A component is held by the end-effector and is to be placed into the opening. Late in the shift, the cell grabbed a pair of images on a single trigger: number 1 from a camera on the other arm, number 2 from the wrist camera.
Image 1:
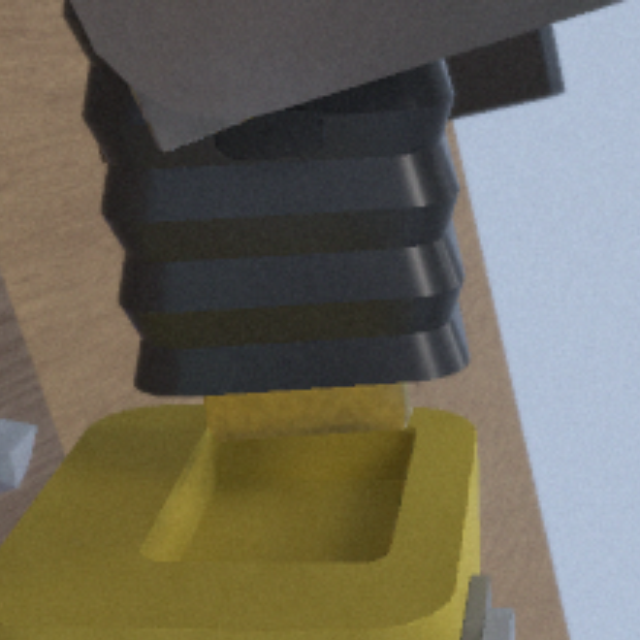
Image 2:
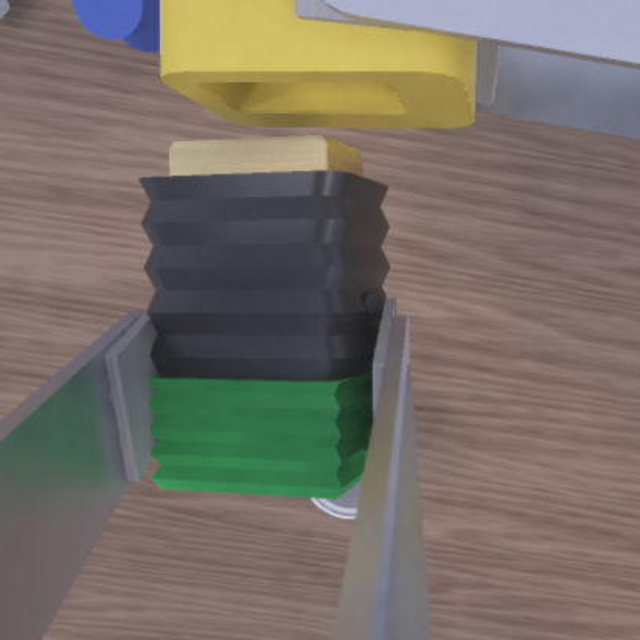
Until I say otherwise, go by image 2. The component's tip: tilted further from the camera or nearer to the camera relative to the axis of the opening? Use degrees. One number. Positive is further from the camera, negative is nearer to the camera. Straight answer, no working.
-1
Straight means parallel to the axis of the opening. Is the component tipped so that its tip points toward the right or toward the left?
Its tip points toward the left.
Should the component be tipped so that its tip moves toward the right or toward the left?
Its tip should move toward the right.
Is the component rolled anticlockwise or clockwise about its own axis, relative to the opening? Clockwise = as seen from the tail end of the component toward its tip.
anticlockwise
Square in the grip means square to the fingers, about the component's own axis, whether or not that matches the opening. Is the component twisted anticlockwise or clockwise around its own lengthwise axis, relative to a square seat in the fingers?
anticlockwise
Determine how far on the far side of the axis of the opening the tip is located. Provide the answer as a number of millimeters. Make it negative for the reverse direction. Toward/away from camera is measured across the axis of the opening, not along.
-0.2
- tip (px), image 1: (314, 379)
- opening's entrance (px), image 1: (290, 485)
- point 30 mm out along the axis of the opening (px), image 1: (259, 166)
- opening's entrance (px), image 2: (308, 99)
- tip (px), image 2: (269, 146)
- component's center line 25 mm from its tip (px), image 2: (274, 289)
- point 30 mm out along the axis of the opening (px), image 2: (307, 271)
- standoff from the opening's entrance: 8.5 mm
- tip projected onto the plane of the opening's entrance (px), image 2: (269, 96)
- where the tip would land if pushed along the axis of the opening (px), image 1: (321, 460)
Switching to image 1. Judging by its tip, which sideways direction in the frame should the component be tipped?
Left
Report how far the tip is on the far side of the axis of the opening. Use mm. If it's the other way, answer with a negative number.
5.8
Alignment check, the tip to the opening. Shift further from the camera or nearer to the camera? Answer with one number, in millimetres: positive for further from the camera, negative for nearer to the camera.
-5.8
